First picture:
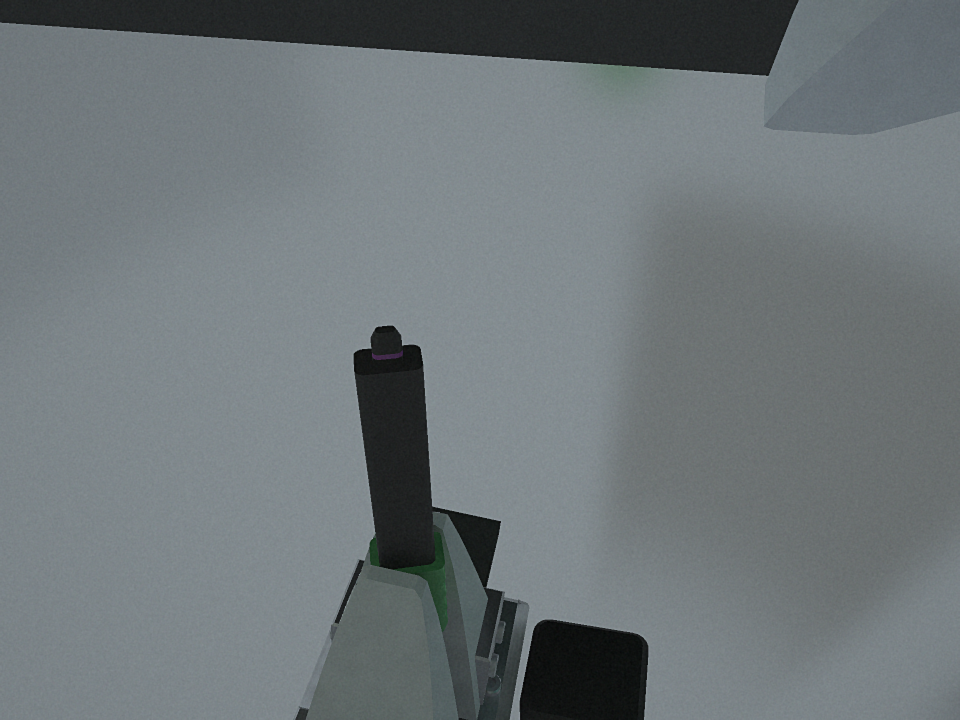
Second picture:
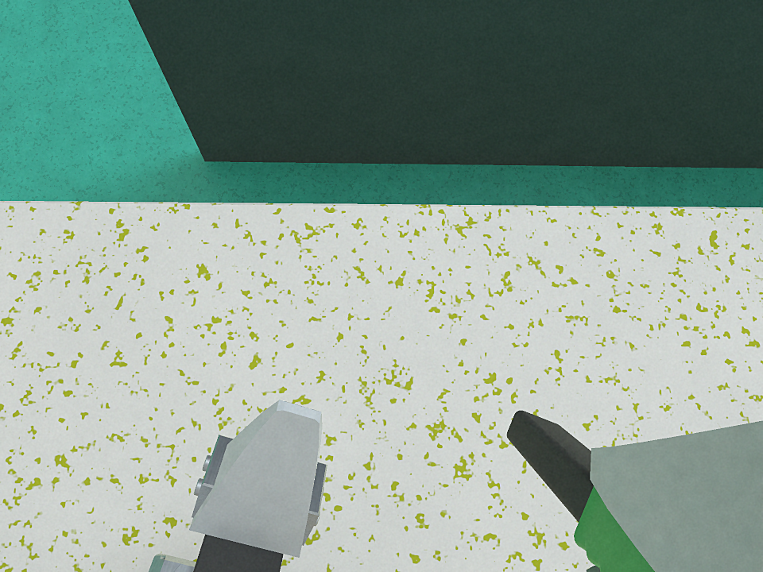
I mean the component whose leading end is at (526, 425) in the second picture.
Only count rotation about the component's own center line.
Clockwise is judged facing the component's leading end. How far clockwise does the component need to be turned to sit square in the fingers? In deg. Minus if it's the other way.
+20
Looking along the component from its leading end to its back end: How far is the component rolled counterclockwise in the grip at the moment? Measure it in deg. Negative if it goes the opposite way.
+20
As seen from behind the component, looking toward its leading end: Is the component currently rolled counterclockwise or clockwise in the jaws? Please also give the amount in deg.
20 deg clockwise
